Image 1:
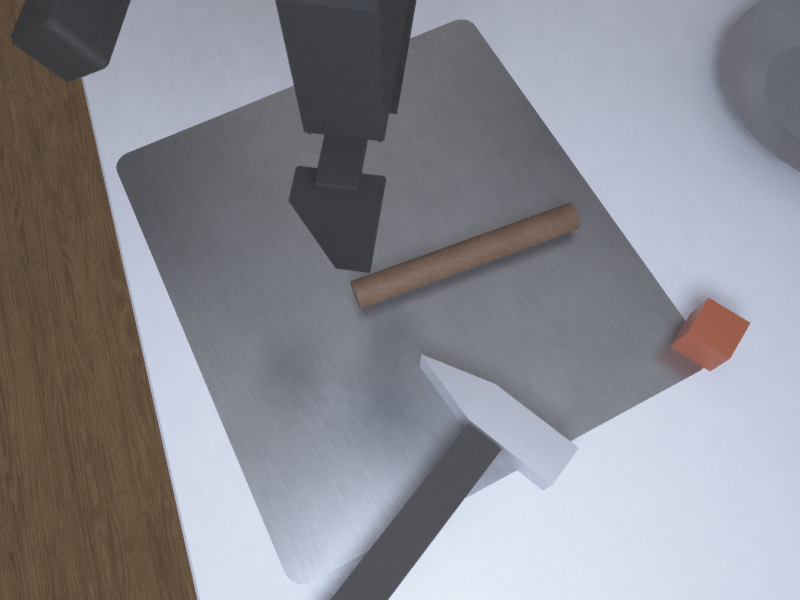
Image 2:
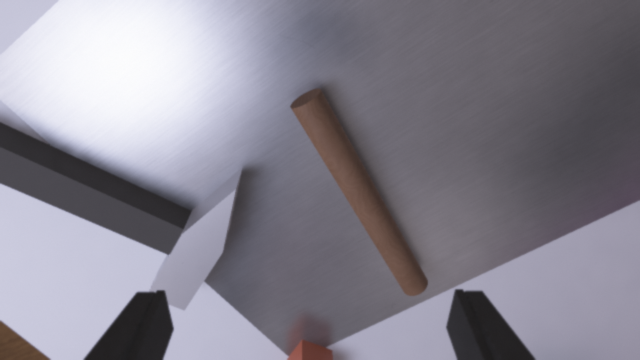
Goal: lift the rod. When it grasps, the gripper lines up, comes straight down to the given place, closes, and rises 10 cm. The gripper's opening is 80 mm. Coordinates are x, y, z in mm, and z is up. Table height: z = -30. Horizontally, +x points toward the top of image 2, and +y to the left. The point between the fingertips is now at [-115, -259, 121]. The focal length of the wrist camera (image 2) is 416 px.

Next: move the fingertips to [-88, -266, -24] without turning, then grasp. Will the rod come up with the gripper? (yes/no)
no

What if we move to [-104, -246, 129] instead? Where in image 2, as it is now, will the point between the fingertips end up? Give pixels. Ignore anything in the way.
[258, 303]

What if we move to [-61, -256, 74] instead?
[300, 73]
